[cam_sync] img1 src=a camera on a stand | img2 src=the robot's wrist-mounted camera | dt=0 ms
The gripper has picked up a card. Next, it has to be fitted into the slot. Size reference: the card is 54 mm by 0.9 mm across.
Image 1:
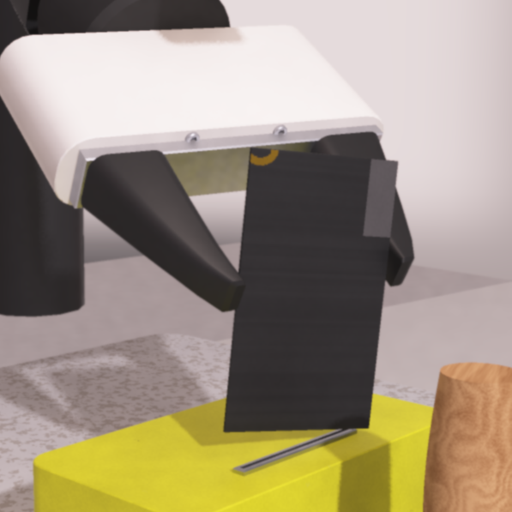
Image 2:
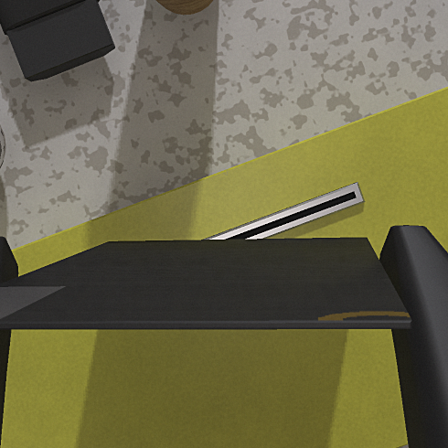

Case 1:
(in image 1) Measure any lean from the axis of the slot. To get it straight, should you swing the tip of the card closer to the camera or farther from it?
farther
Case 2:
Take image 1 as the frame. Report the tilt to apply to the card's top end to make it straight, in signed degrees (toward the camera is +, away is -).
+6°
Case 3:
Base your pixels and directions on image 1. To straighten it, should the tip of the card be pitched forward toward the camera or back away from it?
The tip should be pitched back away from the camera.
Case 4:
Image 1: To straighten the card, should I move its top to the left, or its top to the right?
Top to the left
